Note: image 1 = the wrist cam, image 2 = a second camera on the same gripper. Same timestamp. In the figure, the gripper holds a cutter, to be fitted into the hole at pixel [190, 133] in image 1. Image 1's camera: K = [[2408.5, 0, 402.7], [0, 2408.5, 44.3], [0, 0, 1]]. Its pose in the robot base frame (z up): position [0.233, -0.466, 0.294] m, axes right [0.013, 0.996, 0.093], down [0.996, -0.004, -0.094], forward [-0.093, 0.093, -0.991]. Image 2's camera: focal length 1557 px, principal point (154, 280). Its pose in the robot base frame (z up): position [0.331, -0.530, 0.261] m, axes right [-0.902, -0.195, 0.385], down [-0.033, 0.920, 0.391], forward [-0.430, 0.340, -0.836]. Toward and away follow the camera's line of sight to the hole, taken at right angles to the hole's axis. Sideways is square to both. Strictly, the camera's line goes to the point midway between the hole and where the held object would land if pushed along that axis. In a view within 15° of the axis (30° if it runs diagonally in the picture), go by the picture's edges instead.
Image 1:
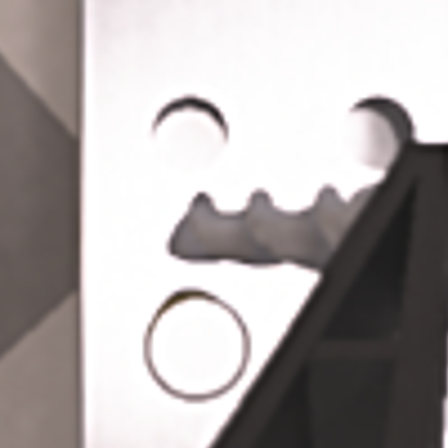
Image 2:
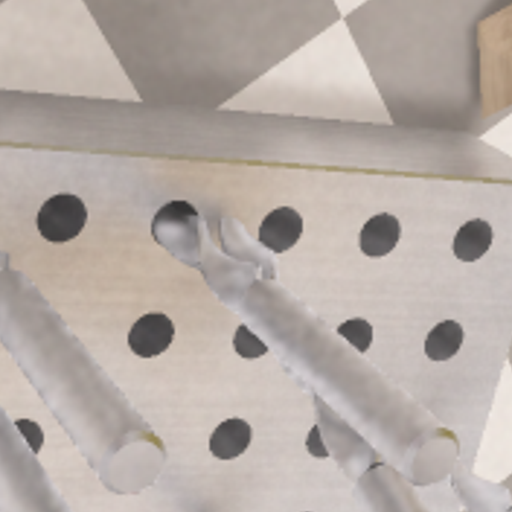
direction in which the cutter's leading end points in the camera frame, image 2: [-0.30, -0.62, 0.73]
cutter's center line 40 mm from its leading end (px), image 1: (340, 228)
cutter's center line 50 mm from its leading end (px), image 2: (382, 491)
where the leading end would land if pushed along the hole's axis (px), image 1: (190, 227)
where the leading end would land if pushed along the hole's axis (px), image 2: (229, 227)
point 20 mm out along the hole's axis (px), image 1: (191, 119)
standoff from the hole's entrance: 2 mm
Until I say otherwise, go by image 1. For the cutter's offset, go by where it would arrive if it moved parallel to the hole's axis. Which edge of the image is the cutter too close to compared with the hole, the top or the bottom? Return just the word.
bottom
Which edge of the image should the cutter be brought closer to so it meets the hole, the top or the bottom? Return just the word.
top
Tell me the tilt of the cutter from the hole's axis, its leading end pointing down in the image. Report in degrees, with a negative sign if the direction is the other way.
-1
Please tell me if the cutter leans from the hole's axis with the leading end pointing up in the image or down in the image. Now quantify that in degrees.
up, 1°
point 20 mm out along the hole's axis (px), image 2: (350, 286)
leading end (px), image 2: (234, 231)
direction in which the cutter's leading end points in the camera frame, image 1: [-0.35, 0.07, 0.93]
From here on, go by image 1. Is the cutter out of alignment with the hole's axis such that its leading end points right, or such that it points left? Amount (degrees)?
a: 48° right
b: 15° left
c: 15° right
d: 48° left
b
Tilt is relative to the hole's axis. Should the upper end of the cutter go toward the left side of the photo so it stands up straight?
Yes
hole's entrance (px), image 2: (280, 230)
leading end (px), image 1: (190, 227)
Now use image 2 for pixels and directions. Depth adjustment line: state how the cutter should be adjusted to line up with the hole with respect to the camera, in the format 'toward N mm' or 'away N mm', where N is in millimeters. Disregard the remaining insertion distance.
away 7 mm
